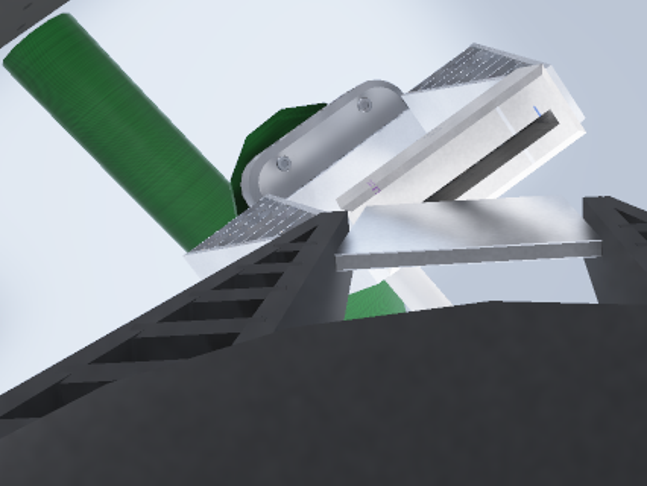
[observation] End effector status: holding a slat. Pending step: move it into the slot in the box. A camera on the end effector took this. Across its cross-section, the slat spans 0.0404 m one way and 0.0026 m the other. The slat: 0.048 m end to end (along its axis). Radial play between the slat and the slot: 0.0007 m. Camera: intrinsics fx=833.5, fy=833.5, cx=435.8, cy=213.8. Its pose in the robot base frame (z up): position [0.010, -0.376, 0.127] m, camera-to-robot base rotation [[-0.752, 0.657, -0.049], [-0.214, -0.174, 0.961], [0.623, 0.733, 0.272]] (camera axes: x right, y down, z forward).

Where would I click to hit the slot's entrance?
(477, 172)
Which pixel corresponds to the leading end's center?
(463, 206)
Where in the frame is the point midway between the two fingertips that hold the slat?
(466, 233)
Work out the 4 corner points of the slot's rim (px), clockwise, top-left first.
(393, 222), (550, 108), (559, 123), (404, 236)
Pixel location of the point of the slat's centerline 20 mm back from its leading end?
(465, 223)
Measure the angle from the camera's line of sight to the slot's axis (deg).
13
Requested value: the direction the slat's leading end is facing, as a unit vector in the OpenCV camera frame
[0.02, -0.16, 0.99]
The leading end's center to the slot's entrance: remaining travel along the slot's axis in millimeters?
Can't tell exactly from nearly end-on: about 0 to 11 mm. A look from the side would settle it.
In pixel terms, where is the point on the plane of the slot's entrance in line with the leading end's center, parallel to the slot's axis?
(457, 202)
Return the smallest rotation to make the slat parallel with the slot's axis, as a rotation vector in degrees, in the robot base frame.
[-5, 1, -10]
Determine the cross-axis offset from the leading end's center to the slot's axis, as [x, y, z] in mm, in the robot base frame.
[-7.5, 0.1, -2.1]
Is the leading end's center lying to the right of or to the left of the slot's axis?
left
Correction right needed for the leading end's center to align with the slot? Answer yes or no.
yes
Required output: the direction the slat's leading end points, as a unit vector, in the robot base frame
[-0.17, 0.97, 0.16]
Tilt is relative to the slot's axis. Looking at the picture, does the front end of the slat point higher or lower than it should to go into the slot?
higher
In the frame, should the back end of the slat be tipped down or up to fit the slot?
up
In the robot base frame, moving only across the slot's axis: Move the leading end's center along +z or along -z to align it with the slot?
-z
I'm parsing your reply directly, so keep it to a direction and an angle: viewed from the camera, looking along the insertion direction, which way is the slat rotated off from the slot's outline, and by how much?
clockwise 31°
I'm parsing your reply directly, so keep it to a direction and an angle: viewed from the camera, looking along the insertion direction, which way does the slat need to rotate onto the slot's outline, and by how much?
counterclockwise 31°
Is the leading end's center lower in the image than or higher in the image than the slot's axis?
lower
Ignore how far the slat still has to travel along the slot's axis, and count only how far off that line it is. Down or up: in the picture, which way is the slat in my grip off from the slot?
down
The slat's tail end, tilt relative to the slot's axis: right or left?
left
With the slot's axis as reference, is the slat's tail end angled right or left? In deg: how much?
11° left
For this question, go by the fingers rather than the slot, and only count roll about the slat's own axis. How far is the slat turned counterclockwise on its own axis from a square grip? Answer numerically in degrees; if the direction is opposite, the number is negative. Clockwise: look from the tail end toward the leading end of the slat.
0
